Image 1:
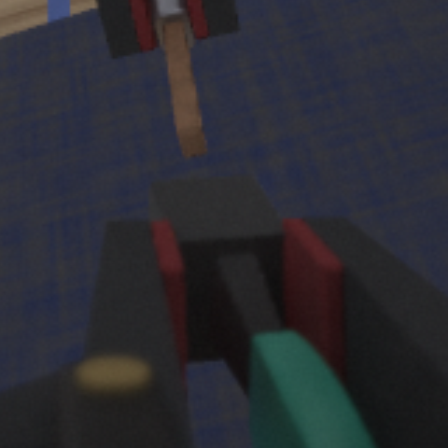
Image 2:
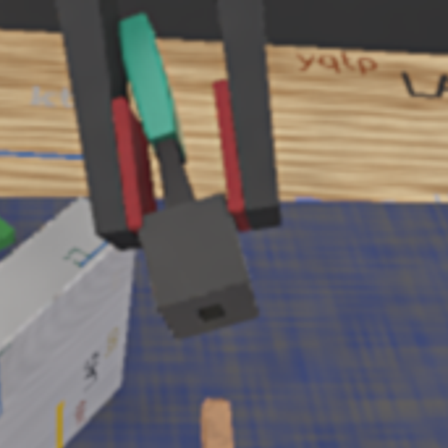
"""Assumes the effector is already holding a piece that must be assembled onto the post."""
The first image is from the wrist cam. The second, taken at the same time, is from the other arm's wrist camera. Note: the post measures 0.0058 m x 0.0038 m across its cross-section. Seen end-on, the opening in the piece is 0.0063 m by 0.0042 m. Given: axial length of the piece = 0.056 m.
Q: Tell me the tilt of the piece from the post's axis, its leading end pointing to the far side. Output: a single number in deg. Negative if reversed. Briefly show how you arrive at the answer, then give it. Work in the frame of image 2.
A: Leading end at [210, 313]
50 mm back along its center line: [145, 63]
If it were straight, that would be at [192, 95]
The difference has a component of 43.5 px to the near side
At about 4.2 px/mm, that's 43.5 / 4.2 = 10.4 mm
Its rear end leans asin(10.4 / 50) = 12° that way, so its leading end points to the far side
So: 12

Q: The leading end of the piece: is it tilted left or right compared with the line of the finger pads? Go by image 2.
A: right

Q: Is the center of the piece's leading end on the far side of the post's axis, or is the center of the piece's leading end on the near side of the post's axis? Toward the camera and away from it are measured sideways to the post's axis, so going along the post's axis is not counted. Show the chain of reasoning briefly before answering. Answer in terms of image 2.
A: Image 2: leading end at [210, 313], post at [214, 405]
Image 1: leading end at [201, 232], post at [192, 145]
Let g be the gap along the axis, d the offset away from image 2's camera, and s the offset to the right in image 2
s ≈ 0.6 mm
In image 2 it looks 14.8 mm out along the axis: 0.89 g - 0.46 d = 14.8
In image 1 it looks 11.8 mm out along the axis: 0.62 g + 0.78 d - 0.03 s = 11.8
Solving: g = 17.3 mm, d = 1.4 mm
So: far side

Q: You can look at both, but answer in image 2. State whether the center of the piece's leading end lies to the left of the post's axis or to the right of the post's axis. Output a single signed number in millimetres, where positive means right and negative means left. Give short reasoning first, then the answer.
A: Leading end at [210, 313], post at [214, 405]
Gap along the axis ≈ 17.4 mm
Pushed straight on, it lands at [218, 409]
Its miss has a component of 4.2 px right
Scale that way ≈ 6.73 px/mm
Offset = 4.2 / 6.73 = 0.6 mm
So: 0.6

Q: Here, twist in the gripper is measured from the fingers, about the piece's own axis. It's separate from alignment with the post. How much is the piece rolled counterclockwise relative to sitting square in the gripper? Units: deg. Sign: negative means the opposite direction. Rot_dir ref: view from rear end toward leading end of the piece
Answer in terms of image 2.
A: -1

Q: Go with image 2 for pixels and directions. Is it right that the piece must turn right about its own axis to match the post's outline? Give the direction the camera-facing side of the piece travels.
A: yes

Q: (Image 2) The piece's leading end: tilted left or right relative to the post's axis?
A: right

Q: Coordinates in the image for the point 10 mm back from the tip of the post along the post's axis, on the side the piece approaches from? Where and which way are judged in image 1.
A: [199, 189]

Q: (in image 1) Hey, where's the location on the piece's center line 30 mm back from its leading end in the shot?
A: [270, 376]

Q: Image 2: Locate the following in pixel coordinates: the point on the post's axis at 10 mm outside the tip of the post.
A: [209, 348]

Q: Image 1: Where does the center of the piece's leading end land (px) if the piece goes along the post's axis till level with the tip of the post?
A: [189, 152]

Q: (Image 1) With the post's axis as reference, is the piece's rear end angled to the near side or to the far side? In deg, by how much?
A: near side, 12 degrees
